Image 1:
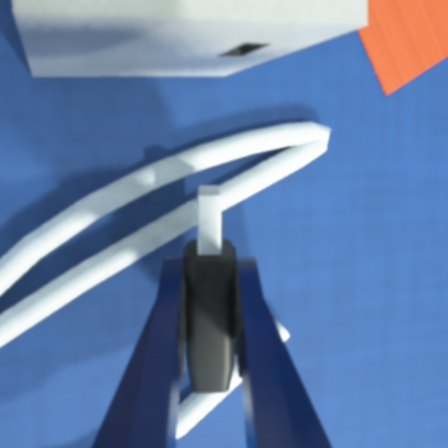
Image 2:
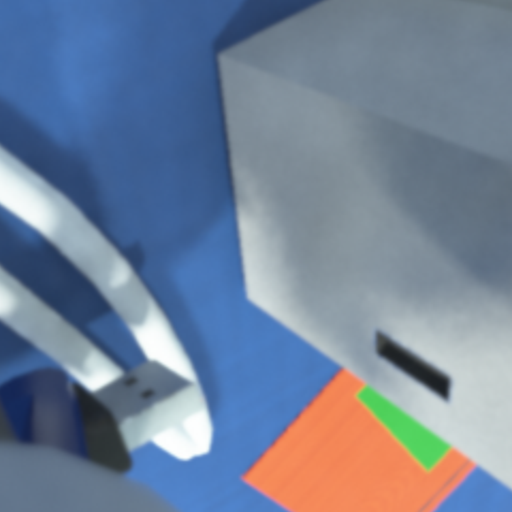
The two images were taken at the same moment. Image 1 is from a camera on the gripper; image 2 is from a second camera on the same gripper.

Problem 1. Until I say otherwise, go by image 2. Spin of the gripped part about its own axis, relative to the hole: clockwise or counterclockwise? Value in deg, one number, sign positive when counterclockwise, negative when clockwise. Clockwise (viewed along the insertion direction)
18.9
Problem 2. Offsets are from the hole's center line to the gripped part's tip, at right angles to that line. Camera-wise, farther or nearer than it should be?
Farther
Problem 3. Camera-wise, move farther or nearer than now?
Nearer
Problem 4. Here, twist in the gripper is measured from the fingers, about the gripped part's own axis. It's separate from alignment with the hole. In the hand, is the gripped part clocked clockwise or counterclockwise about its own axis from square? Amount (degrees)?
Counterclockwise, 0.1°
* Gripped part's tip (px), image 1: (209,189)
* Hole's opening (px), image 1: (243,49)
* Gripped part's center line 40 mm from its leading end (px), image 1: (210,376)
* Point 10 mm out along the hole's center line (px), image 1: (245,110)
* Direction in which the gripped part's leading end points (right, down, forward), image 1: [-0.01, -1.00, -0.10]
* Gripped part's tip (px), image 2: (179,382)
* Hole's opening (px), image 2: (411,364)
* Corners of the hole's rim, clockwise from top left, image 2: (375,327), (452,377), (449,403), (375,353)
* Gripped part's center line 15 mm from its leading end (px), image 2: (85,433)
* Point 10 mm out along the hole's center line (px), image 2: (352,402)
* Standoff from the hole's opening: 25.1 mm
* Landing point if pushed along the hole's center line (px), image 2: (321,296)
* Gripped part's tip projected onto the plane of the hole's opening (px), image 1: (203,64)
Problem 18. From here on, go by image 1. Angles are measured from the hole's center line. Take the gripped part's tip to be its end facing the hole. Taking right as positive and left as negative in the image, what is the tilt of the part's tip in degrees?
2.1°
